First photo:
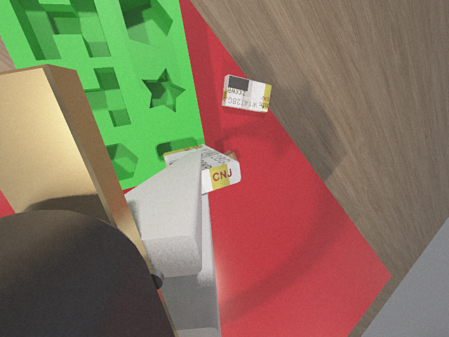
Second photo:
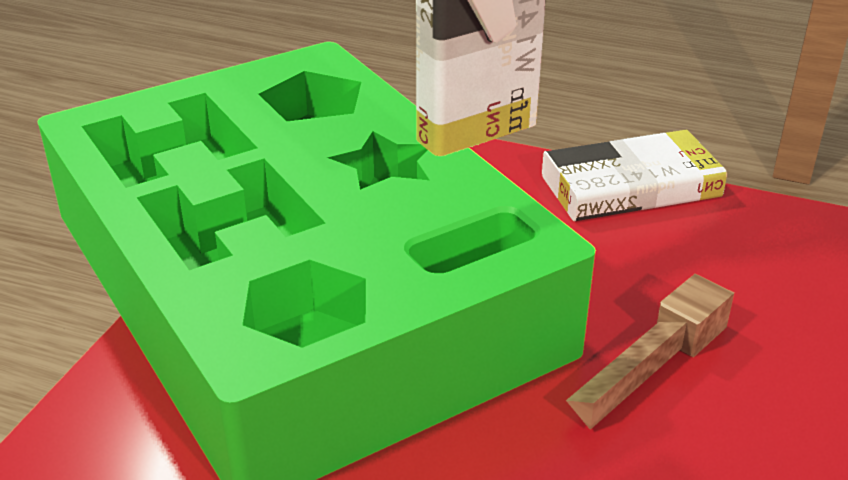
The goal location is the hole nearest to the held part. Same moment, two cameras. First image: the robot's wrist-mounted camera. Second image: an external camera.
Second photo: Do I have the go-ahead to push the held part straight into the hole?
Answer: Yes. It's lined up and straight, so guide it straight in.
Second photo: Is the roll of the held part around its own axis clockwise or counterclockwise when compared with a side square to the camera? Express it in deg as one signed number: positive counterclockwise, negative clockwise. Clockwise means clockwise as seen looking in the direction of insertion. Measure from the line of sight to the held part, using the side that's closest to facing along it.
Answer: 35
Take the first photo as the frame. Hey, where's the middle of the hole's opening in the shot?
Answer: (178, 149)
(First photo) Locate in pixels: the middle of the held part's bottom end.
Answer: (186, 155)
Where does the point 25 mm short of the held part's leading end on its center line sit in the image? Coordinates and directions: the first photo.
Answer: (191, 160)
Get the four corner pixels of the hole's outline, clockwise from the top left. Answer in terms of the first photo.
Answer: (155, 145), (195, 136), (198, 152), (160, 162)
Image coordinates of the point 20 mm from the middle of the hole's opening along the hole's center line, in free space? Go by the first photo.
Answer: (180, 151)
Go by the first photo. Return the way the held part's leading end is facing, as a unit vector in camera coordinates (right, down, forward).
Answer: [-0.40, -0.27, 0.88]
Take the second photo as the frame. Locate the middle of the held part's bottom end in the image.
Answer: (477, 131)
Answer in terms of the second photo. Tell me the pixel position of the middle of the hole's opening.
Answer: (472, 238)
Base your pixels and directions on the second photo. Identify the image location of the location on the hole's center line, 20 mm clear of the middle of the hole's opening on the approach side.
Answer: (474, 198)
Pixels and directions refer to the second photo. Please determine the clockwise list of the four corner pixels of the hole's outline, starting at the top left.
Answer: (402, 244), (509, 205), (542, 232), (433, 274)
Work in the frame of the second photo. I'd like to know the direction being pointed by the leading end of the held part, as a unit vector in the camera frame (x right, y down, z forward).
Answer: [0.00, 0.81, 0.59]
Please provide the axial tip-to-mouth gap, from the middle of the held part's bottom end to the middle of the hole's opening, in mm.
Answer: 51
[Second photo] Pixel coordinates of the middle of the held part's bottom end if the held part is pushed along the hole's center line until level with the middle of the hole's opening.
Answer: (473, 236)
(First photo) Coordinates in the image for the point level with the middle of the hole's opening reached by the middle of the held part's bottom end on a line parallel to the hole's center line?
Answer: (178, 148)
